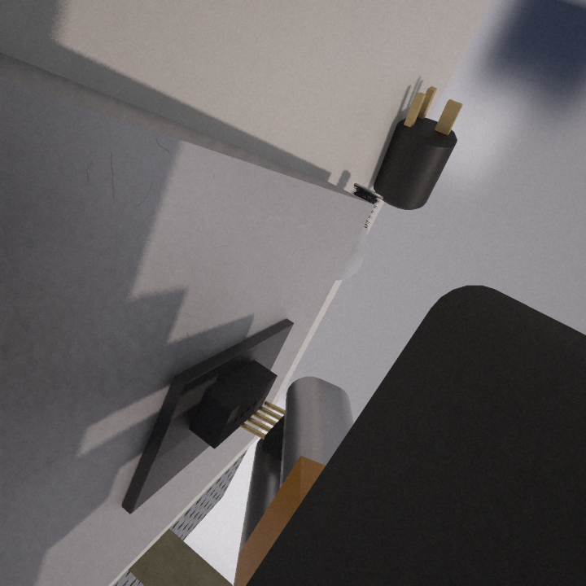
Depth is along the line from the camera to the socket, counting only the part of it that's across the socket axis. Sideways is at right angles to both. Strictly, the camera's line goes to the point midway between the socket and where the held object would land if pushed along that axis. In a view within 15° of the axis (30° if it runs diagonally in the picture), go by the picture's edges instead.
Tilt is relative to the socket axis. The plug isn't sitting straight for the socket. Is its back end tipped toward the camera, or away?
Toward

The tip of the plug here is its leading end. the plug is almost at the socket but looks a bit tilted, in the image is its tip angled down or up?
its tip is angled down.

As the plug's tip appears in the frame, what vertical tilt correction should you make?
Tip tilted up

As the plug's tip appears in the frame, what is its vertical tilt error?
Tip tilted down
